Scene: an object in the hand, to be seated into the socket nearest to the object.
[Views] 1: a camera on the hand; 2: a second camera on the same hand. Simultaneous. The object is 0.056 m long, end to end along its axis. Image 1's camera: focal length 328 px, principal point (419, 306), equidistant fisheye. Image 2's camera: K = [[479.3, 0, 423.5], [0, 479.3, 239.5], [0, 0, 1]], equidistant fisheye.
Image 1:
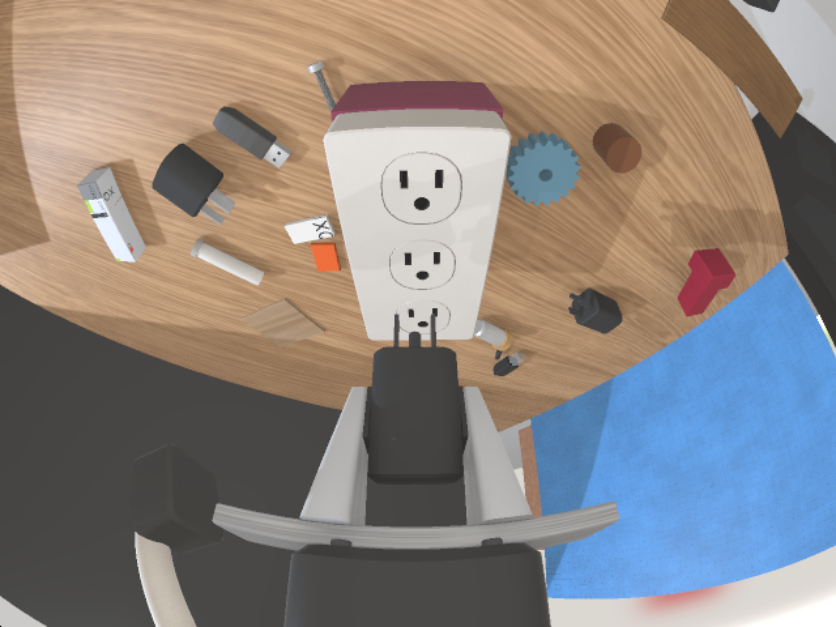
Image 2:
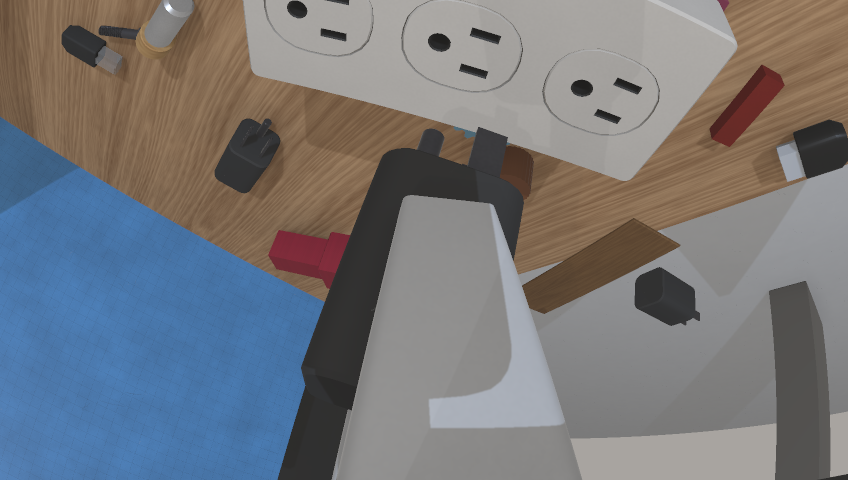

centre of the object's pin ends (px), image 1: (414, 325)
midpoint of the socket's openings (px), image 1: (422, 266)
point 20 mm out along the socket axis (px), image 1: (423, 301)
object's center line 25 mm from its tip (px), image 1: (415, 388)
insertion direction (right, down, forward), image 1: [-0.01, -0.79, 0.61]
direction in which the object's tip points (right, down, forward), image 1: [-0.01, -0.81, 0.58]
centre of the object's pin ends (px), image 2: (460, 143)
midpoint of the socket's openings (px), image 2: (460, 48)
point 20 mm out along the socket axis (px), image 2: (446, 97)
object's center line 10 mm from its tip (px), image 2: (449, 180)
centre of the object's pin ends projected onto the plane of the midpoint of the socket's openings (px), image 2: (483, 45)
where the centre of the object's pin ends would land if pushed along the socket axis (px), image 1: (415, 258)

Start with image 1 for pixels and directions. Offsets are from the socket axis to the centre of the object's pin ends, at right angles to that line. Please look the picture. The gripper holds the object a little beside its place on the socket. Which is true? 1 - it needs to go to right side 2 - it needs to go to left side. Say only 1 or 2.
1

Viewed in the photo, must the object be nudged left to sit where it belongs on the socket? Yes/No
No

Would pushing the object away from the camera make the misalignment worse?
No

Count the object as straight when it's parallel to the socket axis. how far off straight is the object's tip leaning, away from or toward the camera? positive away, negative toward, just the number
-2°

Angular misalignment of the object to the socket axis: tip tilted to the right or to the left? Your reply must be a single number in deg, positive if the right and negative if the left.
0

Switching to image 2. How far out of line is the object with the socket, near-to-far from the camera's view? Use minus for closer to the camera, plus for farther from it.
-3.0 mm
